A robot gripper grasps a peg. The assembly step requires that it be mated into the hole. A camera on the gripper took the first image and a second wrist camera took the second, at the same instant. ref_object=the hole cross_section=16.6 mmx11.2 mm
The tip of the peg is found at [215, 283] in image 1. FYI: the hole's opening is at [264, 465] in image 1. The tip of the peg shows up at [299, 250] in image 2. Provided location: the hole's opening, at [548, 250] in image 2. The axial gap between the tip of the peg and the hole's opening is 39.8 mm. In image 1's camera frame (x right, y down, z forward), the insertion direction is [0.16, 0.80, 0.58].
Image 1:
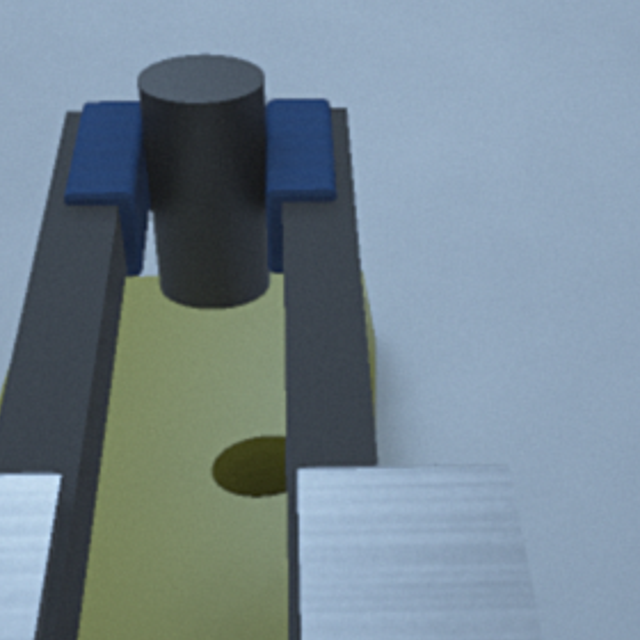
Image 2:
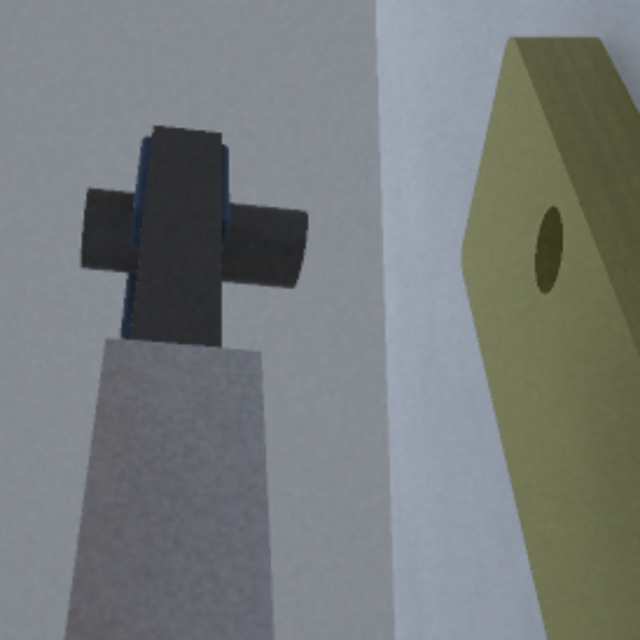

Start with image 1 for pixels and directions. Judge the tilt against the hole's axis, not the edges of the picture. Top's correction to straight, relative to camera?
4° away from the camera.
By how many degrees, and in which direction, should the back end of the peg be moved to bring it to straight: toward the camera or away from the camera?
4°, away from the camera
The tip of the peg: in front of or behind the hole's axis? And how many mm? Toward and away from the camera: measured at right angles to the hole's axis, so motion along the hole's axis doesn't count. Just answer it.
1 mm in front
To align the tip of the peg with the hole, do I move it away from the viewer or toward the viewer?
Away
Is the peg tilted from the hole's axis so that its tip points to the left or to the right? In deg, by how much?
8° left
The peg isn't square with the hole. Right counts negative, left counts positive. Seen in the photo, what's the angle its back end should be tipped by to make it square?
8°
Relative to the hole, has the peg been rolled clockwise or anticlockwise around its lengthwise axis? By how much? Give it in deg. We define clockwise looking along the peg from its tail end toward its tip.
4° anticlockwise
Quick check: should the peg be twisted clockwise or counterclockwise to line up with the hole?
clockwise
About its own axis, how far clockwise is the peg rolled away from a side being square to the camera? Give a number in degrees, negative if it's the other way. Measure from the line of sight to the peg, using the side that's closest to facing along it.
5
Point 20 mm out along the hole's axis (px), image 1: [239, 379]
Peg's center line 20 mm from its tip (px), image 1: [207, 169]
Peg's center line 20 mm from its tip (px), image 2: [173, 237]
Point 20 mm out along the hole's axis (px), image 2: [422, 250]
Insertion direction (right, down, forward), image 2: [1.00, 0.00, -0.01]
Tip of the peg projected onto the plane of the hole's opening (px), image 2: [550, 251]
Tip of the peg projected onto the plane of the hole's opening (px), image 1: [268, 468]
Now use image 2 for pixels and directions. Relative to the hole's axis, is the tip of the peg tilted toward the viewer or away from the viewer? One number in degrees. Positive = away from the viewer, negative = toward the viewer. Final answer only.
7
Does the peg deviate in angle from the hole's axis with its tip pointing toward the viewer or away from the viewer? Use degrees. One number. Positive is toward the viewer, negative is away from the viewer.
-7
